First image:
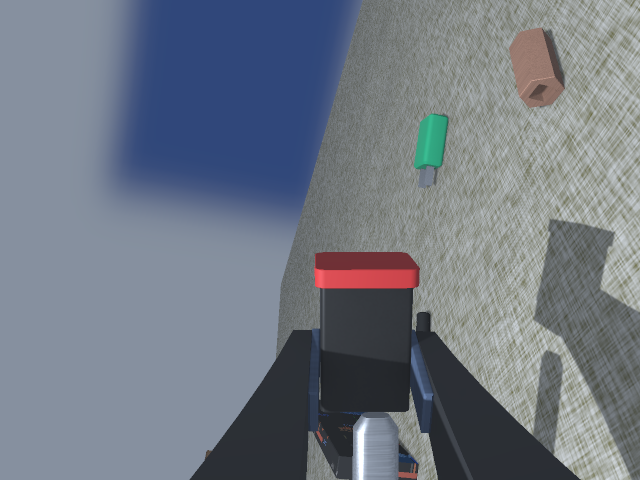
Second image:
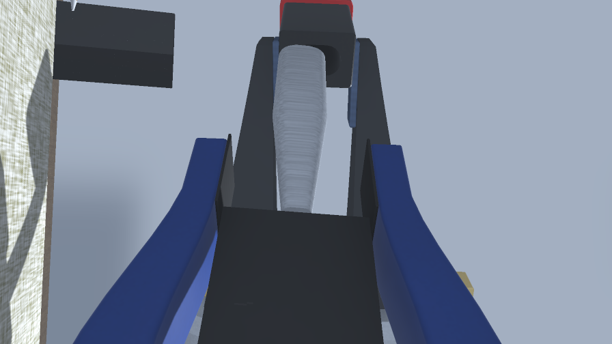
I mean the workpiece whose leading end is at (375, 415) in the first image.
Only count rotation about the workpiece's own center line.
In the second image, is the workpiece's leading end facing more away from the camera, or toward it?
Away
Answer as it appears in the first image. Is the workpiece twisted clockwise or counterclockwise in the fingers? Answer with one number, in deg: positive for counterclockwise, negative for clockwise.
+3
